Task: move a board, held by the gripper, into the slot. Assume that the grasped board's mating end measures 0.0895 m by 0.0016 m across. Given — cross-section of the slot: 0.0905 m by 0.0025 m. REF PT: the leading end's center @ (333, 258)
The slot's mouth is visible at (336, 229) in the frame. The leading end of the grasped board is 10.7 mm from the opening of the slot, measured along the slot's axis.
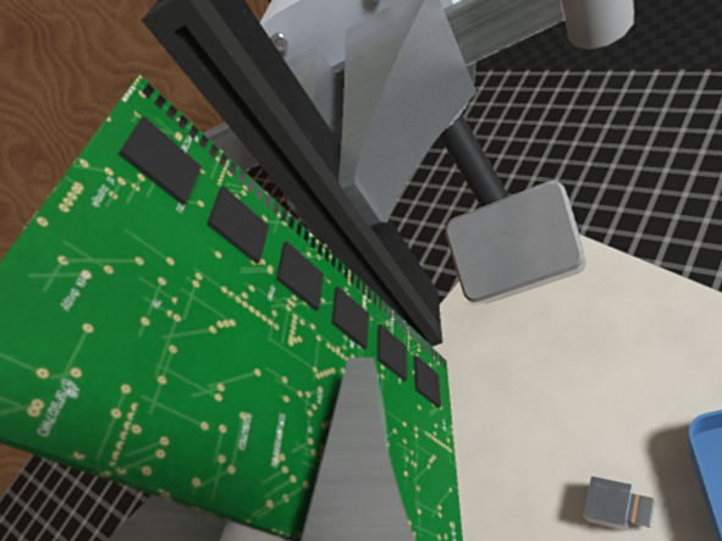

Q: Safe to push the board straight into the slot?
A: Not yet. Twist the board 8° clockwise, as seen from its tail end. Then guide it straight in.
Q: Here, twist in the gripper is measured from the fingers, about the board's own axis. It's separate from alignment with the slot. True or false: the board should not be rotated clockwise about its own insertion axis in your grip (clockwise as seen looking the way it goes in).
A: False
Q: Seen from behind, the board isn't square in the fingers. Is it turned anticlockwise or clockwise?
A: anticlockwise
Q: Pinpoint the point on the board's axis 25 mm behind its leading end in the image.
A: (324, 341)
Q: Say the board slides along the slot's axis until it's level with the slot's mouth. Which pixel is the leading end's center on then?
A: (336, 229)
